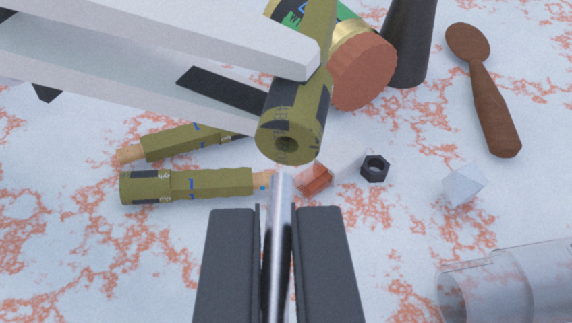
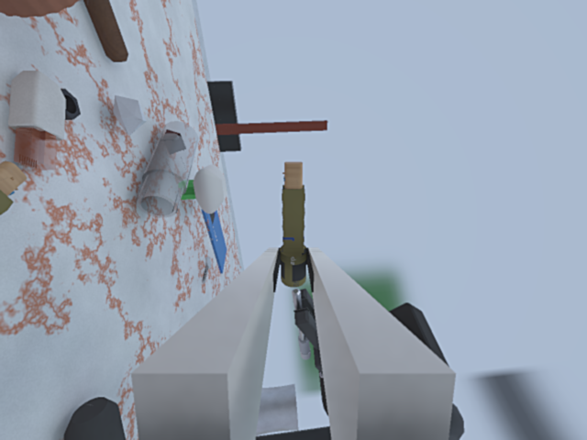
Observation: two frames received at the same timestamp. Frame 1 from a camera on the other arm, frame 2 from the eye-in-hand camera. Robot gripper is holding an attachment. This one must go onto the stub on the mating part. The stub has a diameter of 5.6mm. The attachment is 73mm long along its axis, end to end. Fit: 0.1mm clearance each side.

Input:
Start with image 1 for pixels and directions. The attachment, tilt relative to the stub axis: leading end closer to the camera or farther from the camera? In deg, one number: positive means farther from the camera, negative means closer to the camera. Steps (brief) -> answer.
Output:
Leading end at [286, 144]
50 mm back along its center line: [320, 20]
If it were straight, that would be at [293, 34]
The difference has a component of 17.3 px closer to the camera
At about 3.02 px/mm, that's 17.3 / 3.02 = 5.7 mm
Its back end leans asin(5.7 / 50) = 7° that way, so its leading end points farther from the camera
Final answer: 7

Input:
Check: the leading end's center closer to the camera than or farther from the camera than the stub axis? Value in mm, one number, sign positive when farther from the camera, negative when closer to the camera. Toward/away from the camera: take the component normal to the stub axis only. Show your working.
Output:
Image 1: leading end at [286, 144], stub at [281, 177]
Image 2: leading end at [293, 278], stub at [295, 290]
Let g be the gap along the axis, d the offset away from image 1's camera, and s the offset to the right in image 1
s ≈ 0.6 mm
In image 1 it looks 7.8 mm out along the axis: 0.71 g - 0.71 d = 7.8
In image 2 it looks -0.3 mm across the axis (right is positive): -1.0 d + 0.04 s = -0.3
Solving: g = 11.3 mm, d = 0.3 mm
Final answer: 0.3

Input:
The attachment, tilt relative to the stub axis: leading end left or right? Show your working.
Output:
Leading end at [286, 144]
50 mm back along its center line: [320, 20]
If it were straight, that would be at [293, 34]
The difference has a component of 25.4 px right
At about 3.38 px/mm, that's 25.4 / 3.38 = 7.5 mm
Its back end leans asin(7.5 / 50) = 9° that way, so its leading end points left
Final answer: left
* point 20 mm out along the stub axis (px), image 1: [285, 120]
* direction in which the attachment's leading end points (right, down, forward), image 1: [-0.19, 0.75, -0.64]
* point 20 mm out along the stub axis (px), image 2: [292, 270]
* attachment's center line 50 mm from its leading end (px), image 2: [293, 205]
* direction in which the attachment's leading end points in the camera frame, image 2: [0.00, 0.89, 0.46]
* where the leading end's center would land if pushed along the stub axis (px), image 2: [295, 290]
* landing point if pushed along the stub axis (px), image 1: [284, 178]

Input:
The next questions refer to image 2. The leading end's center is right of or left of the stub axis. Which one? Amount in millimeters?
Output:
left, 0.3 mm
